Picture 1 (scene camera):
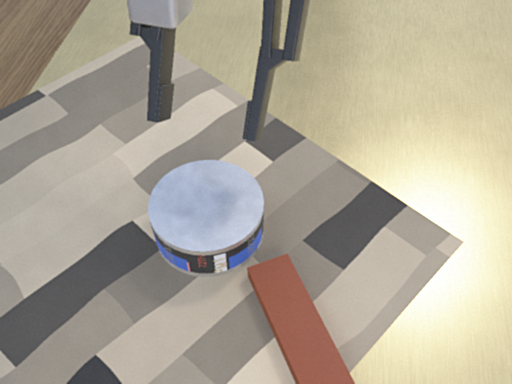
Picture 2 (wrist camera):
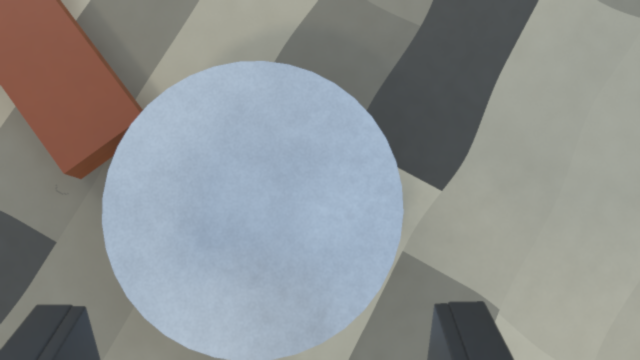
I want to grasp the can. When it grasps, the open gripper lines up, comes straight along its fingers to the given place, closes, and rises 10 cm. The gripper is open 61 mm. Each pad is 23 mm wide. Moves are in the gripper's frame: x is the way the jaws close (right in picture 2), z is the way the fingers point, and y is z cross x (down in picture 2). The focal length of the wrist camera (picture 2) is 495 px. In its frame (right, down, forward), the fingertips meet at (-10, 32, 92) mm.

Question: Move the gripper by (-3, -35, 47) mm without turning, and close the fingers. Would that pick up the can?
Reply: No.

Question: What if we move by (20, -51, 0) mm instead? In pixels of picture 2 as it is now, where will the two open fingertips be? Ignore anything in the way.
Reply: (166, 79) and (601, 77)

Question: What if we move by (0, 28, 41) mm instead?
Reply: (176, 315) and (389, 313)

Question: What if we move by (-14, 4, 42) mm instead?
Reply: (110, 243) and (340, 241)

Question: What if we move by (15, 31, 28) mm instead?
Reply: (220, 356) and (450, 354)
